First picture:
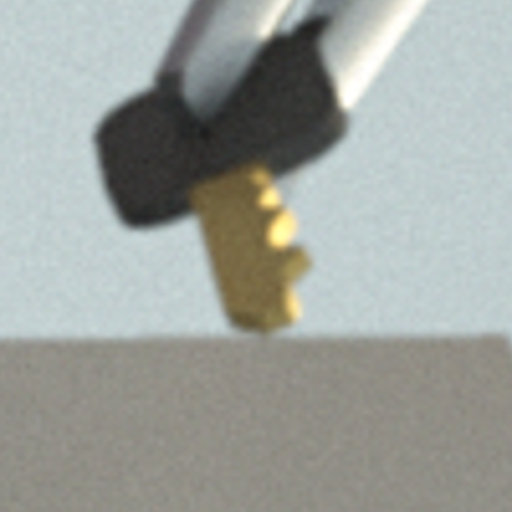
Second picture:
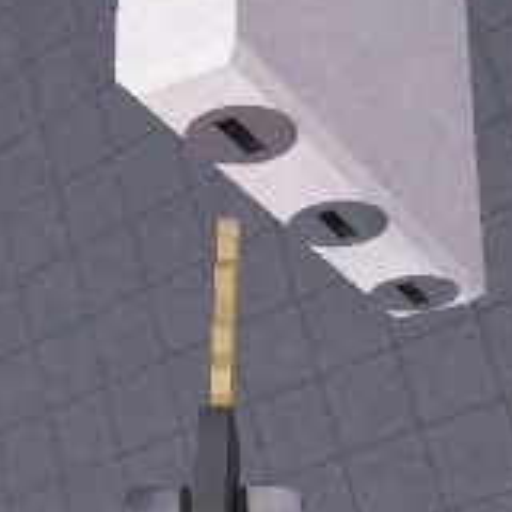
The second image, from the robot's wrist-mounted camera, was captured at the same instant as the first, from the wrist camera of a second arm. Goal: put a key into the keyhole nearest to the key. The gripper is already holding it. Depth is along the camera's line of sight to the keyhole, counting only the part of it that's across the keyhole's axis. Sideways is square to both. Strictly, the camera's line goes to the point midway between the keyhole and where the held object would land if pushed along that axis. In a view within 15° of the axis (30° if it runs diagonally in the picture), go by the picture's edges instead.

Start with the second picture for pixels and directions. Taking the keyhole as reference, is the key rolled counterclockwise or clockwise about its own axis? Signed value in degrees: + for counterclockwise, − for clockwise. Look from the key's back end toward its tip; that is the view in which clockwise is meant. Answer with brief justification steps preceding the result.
Across its tip, its midline runs from [219, 223] to [237, 223]
Matched to the keyhole, that would run from [220, 225] to [236, 221]
So it's rolled about 26° clockwise
Final answer: -26
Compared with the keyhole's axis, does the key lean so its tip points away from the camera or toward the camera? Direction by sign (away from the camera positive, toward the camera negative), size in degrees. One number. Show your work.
If it were straight, the key would be seen about 62° from end-on
It's seen about 63° from end-on
Its back end leans 63 - 62 = 1° away from the camera, so its tip points toward the camera
Final answer: -1
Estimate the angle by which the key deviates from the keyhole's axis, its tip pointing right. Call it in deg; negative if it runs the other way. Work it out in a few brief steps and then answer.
Tip at [228, 223]
30 mm back along its center line: [220, 463]
If it were straight, that would be at [227, 462]
The difference has a component of 7.8 px left
At about 8.91 px/mm, that's 7.8 / 8.91 = 0.9 mm
Its back end leans asin(0.9 / 30) = 2° that way, so its tip points right
Final answer: 2
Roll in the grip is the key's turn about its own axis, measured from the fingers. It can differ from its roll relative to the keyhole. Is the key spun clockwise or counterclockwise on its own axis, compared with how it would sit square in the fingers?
Counterclockwise
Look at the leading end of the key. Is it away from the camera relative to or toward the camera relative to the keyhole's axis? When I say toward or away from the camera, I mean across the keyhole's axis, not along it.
Toward
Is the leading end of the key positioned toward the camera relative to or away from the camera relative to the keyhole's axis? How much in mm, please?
Toward, 2.6 mm
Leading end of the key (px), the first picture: [278, 319]
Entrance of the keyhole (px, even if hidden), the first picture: [267, 413]
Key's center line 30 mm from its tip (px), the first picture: [226, 160]
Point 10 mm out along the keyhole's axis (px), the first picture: [248, 343]
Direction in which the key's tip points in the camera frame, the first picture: [-0.06, 0.55, -0.84]
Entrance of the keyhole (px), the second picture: [240, 136]
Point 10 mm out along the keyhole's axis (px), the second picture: [240, 207]
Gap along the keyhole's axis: 13.6 mm
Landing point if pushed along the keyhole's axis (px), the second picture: [228, 125]
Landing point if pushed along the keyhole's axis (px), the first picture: [307, 413]
